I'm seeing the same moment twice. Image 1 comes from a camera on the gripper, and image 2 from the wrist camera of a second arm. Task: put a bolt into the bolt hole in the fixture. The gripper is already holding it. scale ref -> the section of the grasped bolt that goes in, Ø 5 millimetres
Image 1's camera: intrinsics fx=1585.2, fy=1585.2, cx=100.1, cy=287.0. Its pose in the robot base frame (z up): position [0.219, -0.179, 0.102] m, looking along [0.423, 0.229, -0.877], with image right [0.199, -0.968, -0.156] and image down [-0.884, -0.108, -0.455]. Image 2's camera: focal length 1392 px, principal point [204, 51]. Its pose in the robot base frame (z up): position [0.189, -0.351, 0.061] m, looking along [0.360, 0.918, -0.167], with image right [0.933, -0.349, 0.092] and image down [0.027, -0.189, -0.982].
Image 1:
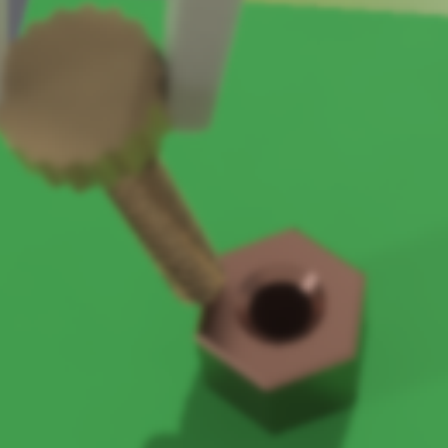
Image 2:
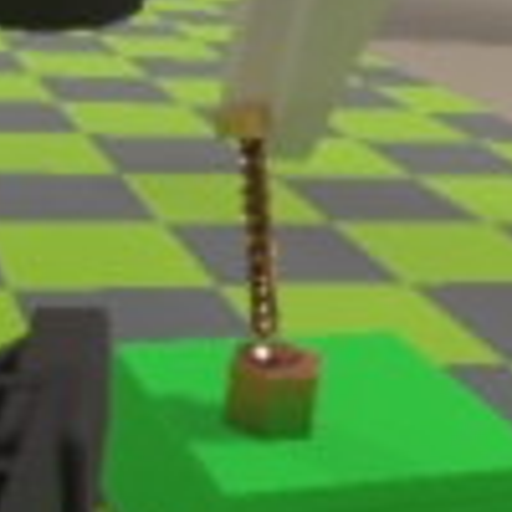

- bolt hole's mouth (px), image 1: [279, 303]
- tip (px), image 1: [199, 280]
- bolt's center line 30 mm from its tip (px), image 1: [105, 132]
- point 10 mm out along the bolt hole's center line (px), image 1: [272, 248]
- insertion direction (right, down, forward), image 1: [0.16, 0.46, 0.88]
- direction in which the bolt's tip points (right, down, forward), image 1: [0.28, 0.34, 0.90]
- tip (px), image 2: [265, 334]
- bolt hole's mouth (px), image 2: [276, 356]
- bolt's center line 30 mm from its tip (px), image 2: [253, 152]
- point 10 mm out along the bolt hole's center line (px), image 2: [282, 295]
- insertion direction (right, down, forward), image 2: [-0.09, 0.98, 0.17]
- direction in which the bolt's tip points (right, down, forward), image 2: [0.07, 0.99, 0.12]
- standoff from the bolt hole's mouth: 0.8 mm
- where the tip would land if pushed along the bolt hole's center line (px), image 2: [264, 338]
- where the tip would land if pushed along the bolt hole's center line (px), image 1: [200, 284]
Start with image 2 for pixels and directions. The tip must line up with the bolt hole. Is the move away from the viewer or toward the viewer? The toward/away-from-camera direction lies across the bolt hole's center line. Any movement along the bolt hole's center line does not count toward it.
toward
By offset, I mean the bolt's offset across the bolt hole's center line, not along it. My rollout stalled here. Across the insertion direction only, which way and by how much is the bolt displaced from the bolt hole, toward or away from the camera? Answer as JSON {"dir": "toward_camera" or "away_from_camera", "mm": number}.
{"dir": "away_from_camera", "mm": 6.9}
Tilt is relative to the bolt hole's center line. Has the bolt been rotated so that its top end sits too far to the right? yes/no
no
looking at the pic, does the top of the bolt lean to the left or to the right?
left
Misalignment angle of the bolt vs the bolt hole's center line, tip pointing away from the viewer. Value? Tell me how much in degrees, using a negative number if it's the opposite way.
-1.9
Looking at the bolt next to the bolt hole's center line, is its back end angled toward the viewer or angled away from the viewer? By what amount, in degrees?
away, 1.9°
